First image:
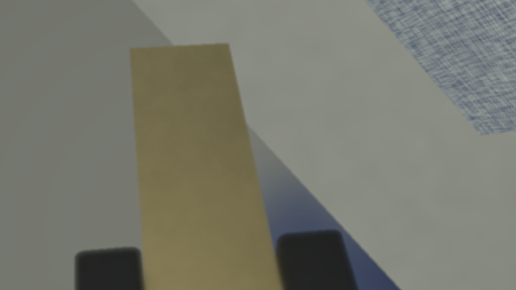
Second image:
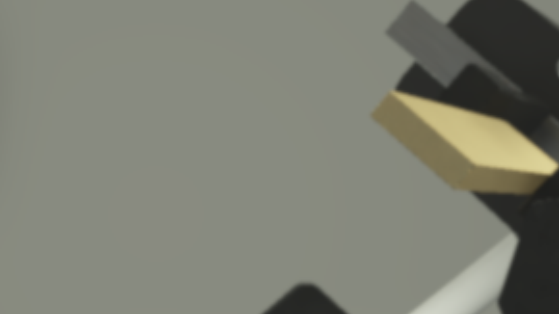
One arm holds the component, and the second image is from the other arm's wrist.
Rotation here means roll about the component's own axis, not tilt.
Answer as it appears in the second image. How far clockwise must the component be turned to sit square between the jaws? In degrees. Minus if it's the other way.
+1
